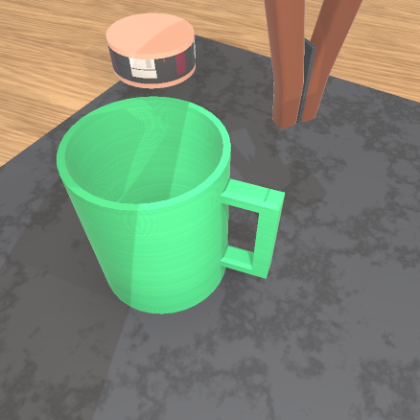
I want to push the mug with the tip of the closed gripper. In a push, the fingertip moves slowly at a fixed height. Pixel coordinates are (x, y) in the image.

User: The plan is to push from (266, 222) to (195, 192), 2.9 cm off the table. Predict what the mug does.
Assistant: It slides, and turns counterclockwise by about 45° (seen from above).

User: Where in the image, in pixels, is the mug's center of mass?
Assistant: (169, 221)
